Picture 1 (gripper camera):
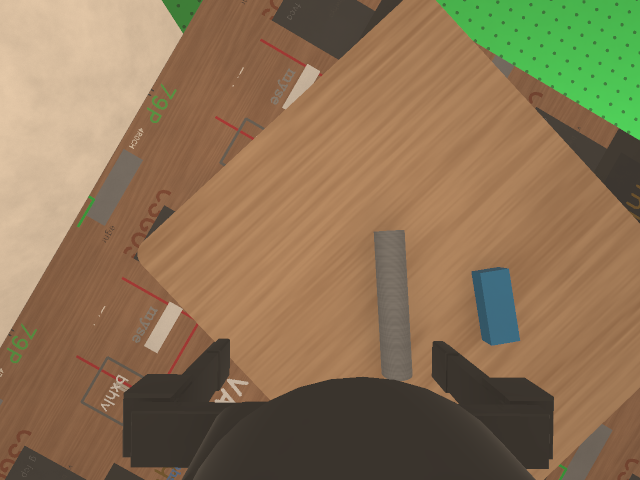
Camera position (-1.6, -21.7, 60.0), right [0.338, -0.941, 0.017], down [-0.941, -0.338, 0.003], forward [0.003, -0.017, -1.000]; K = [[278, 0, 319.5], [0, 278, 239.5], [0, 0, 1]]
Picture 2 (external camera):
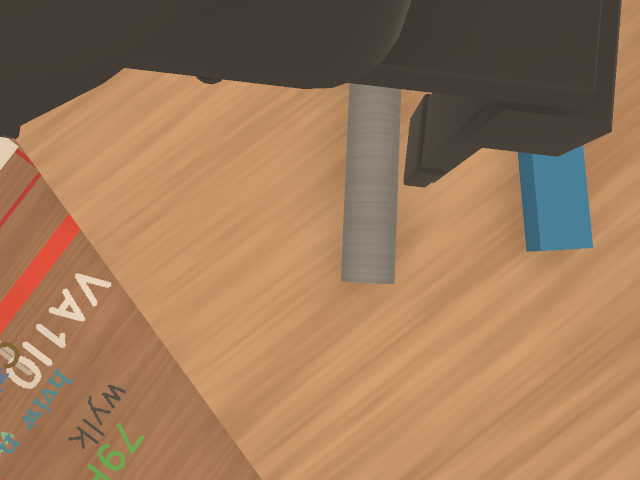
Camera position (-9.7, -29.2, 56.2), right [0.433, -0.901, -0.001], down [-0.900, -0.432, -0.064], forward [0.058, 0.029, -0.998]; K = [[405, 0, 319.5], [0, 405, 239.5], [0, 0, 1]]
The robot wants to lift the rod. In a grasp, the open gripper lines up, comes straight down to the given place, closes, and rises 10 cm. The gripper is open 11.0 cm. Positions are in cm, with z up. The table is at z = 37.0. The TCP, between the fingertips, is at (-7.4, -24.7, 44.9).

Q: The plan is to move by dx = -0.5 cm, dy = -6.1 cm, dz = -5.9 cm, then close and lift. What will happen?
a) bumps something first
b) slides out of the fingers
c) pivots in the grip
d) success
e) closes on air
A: b

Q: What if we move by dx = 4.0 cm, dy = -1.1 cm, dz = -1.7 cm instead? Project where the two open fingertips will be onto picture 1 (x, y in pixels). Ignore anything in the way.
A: (277, 287) and (458, 290)

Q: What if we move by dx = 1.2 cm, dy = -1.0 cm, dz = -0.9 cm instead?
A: (258, 335) and (448, 338)

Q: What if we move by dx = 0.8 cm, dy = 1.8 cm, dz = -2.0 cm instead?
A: (217, 320) and (395, 323)
